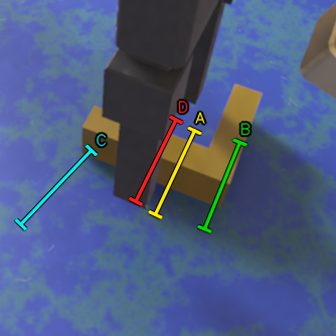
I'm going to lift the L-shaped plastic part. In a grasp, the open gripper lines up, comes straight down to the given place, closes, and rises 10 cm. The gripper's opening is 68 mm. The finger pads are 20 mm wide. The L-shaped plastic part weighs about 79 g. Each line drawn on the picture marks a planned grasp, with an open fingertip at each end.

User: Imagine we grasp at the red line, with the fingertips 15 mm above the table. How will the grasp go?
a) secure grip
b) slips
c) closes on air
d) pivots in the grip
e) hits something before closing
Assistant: a
